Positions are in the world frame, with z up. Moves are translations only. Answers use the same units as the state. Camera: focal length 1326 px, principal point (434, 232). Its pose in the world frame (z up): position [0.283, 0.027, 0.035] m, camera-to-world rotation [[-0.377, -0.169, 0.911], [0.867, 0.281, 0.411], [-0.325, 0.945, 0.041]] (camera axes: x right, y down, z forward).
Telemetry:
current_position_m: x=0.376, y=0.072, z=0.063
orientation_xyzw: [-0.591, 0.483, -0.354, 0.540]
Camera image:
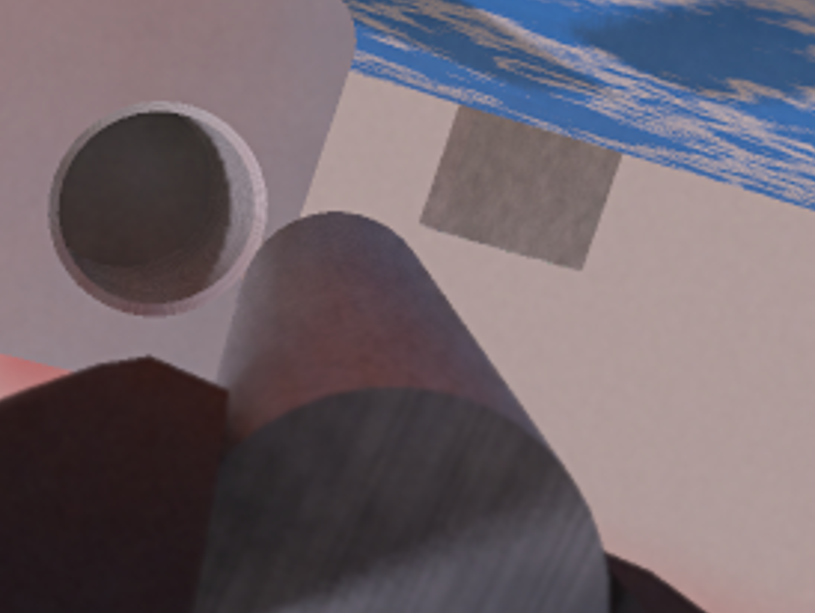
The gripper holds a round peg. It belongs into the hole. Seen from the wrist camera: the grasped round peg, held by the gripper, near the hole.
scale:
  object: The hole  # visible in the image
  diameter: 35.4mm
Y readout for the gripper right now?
0.072
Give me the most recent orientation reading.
[-0.591, 0.483, -0.354, 0.540]
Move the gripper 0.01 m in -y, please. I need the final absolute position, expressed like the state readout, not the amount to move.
x=0.376, y=0.062, z=0.063
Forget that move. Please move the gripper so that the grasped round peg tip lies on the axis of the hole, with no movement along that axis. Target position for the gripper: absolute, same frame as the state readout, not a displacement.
x=0.376, y=0.052, z=0.061
